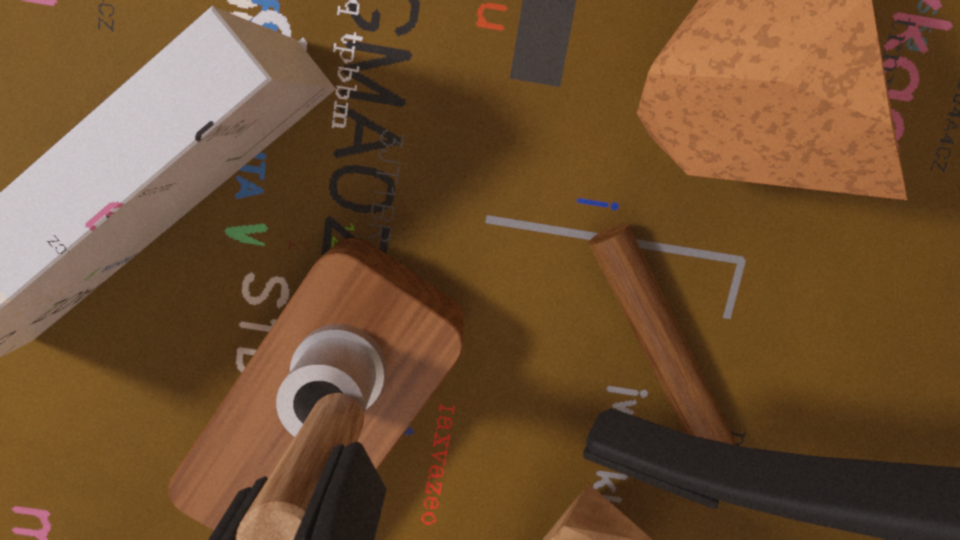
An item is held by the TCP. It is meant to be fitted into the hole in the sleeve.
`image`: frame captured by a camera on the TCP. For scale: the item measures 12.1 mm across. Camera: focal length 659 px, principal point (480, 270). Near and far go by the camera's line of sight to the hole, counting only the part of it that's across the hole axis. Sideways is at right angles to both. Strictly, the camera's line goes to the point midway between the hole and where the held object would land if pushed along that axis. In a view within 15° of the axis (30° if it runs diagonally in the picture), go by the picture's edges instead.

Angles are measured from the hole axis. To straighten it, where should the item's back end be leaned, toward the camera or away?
It should be leaned away from the camera.

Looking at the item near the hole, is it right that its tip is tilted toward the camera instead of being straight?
No

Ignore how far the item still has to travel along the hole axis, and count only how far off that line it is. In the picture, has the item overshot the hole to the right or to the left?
It has overshot to the right.

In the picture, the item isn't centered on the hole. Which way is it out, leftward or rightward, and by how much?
Rightward, 4.9 mm
